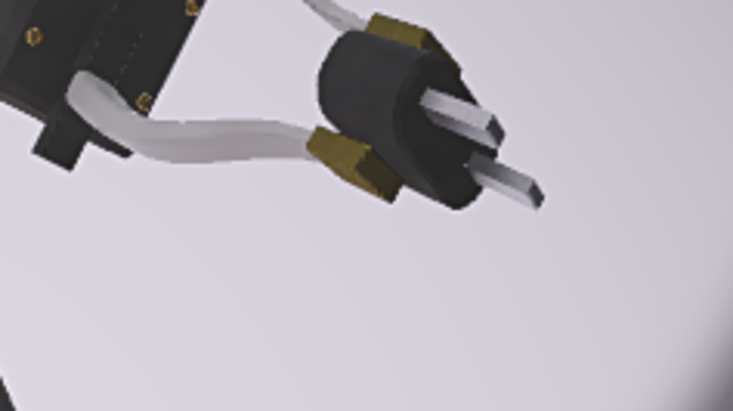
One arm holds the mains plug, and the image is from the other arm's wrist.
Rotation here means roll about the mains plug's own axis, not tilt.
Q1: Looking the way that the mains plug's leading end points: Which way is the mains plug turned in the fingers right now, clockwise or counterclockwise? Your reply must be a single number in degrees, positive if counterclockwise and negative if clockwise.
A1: 4
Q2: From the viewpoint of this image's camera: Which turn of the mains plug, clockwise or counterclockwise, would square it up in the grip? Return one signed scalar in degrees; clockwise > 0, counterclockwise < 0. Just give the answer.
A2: -4
